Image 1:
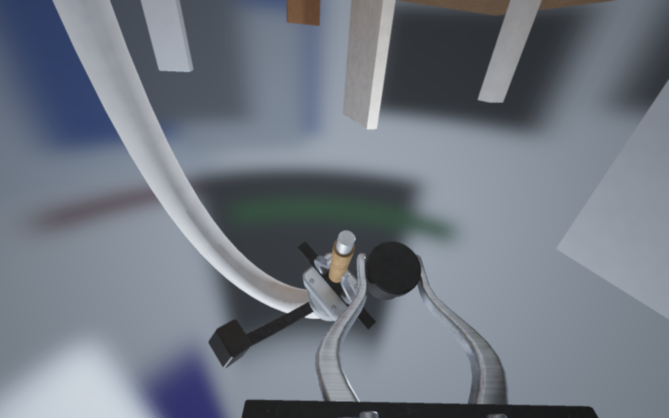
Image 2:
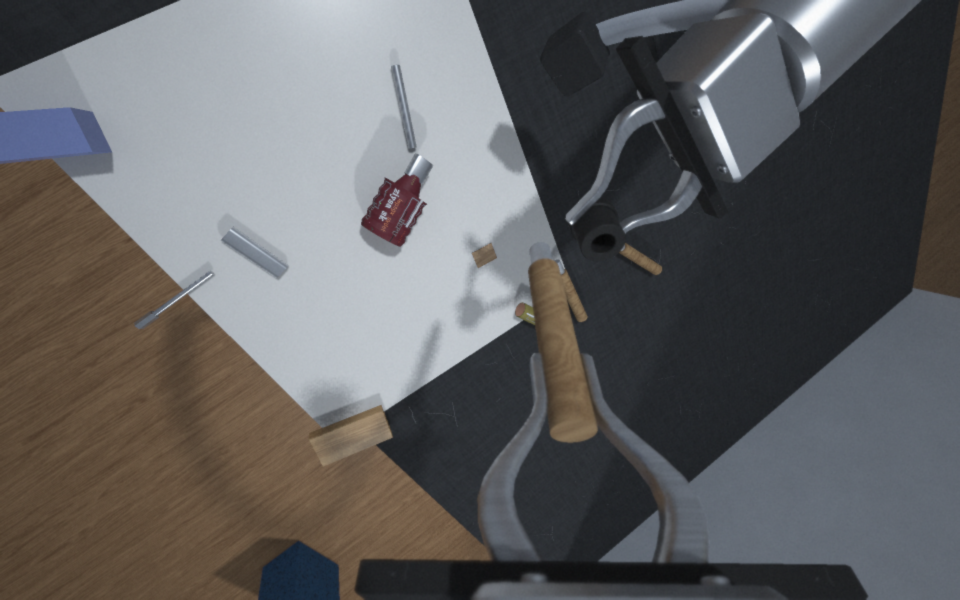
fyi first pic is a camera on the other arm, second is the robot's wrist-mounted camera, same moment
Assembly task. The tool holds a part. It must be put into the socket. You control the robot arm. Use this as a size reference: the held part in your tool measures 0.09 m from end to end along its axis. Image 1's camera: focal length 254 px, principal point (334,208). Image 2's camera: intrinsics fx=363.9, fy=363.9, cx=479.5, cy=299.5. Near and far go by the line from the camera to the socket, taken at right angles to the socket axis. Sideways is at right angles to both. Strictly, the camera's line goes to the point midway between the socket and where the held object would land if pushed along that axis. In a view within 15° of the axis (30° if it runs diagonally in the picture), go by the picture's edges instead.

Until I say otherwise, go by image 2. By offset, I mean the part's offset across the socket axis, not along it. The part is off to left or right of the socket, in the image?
Left

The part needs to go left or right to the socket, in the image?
Right

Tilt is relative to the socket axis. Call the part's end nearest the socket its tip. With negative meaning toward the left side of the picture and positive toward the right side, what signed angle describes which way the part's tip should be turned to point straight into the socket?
-2°

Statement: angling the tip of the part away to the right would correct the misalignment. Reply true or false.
false

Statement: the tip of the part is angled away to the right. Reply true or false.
true
